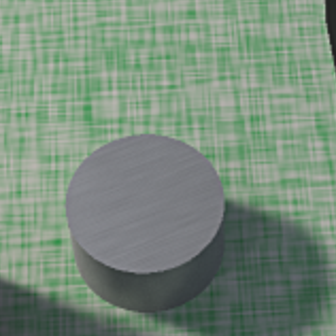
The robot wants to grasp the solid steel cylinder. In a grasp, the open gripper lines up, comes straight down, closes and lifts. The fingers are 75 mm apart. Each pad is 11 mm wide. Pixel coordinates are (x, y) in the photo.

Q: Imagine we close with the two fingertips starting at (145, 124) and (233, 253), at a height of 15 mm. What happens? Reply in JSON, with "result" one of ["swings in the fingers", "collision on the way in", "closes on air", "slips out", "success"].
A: {"result": "slips out"}
